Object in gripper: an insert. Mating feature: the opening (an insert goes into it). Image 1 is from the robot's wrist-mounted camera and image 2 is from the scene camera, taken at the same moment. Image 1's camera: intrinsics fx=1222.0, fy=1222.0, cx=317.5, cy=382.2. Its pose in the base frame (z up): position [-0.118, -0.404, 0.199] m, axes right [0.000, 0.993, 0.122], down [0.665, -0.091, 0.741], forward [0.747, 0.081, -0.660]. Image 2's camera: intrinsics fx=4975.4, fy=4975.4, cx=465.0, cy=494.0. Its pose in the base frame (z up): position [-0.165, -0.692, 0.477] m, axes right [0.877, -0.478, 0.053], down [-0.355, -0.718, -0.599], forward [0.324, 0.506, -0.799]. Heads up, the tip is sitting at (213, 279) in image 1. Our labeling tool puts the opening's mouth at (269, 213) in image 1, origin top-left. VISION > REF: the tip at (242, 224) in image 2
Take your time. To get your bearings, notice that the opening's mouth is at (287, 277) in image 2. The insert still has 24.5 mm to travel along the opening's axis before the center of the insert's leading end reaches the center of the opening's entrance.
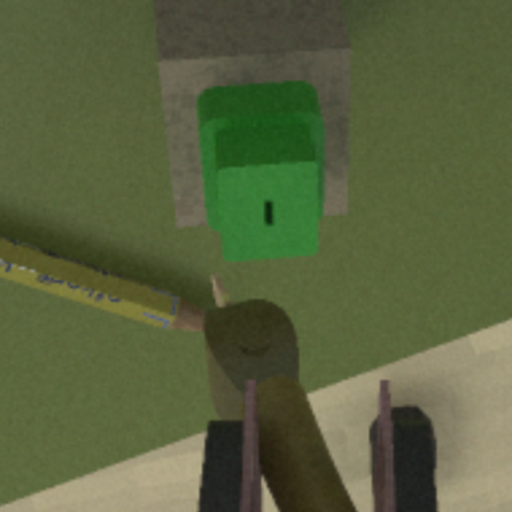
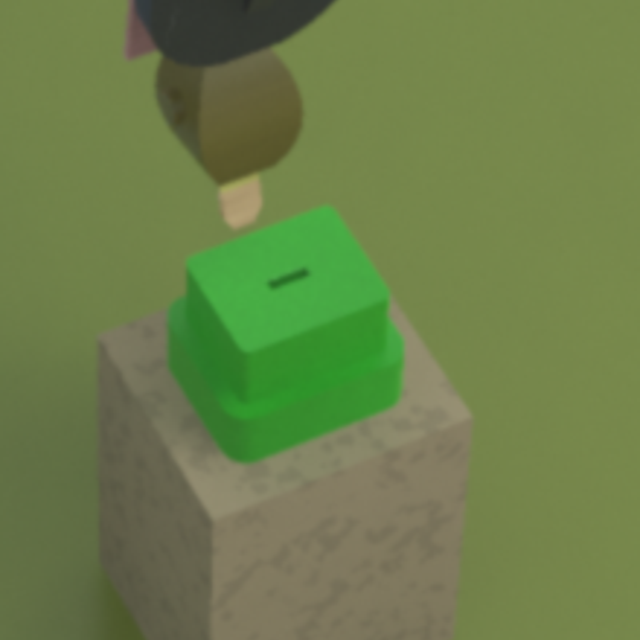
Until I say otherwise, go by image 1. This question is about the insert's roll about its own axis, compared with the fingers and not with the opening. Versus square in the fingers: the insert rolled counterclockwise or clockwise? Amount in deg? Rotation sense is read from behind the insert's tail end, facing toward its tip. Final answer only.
0°
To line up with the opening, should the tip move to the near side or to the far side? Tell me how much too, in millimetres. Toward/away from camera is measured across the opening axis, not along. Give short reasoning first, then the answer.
Image 1: tip at (213, 279), opening at (269, 213)
Image 2: tip at (242, 224), opening at (287, 277)
Let g be the gap along the axis, d the offset away from image 1's camera, and s the offset to the right in image 1
s ≈ -8.7 mm
In image 1 it looks 7.3 mm out along the axis: 0.65 g + 0.76 d + 0.03 s = 7.3
In image 2 it looks -4.8 mm across the axis (right is positive): 0.85 d - 0.53 s = -4.8
Solving: g = 24.6 mm, d = -11.1 mm
Answer: far side, 11.1 mm
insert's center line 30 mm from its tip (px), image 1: (290, 452)
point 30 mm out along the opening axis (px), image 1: (291, 360)
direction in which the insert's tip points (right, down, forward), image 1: [-0.34, -0.70, 0.63]
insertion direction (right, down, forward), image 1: [-0.12, -0.74, 0.66]
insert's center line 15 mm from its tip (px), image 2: (229, 107)
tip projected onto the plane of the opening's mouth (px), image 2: (238, 372)
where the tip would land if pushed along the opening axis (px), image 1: (202, 160)
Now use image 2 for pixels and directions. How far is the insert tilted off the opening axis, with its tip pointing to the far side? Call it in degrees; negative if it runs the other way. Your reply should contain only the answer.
-11
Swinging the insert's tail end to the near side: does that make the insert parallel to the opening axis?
yes
